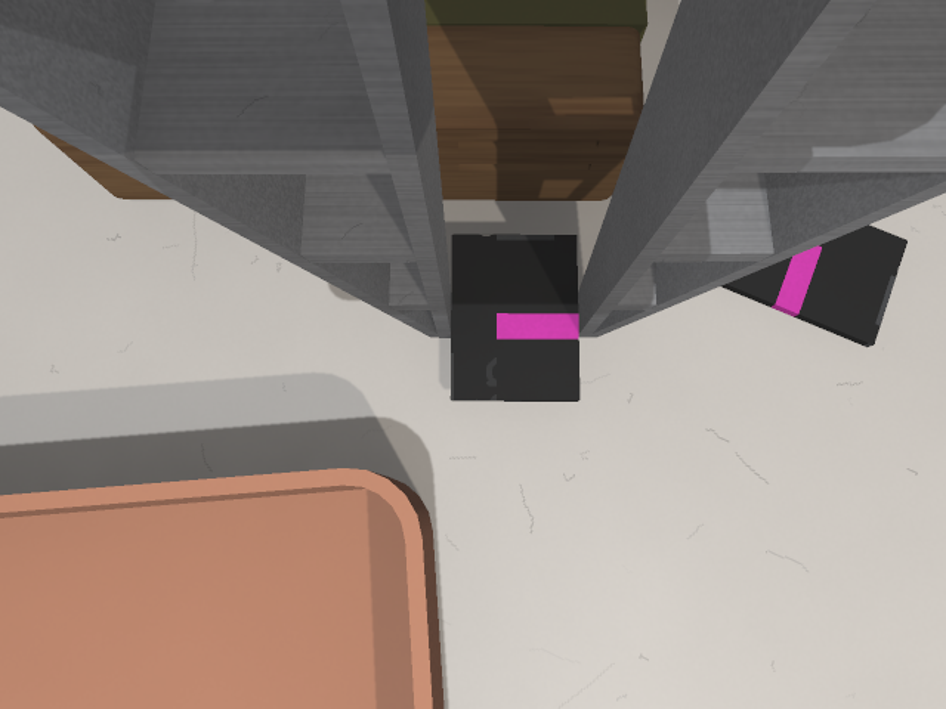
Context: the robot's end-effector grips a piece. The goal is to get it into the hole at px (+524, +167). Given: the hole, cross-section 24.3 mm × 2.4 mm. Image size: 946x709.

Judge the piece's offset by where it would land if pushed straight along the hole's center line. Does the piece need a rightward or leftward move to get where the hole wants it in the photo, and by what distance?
Rightward, 2.2 mm

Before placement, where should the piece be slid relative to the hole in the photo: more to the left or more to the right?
It should be slid more to the right.

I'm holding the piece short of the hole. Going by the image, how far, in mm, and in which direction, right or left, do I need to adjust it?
2.2 mm, right

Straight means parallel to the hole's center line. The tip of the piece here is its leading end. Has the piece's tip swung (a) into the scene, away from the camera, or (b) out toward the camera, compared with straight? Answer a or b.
b

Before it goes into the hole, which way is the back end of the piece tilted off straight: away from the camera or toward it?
The back end is tilted 4.2° away from the camera.

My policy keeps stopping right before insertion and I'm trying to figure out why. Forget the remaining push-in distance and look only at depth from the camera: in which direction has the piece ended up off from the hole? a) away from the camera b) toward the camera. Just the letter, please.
a

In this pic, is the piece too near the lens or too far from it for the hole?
Too far
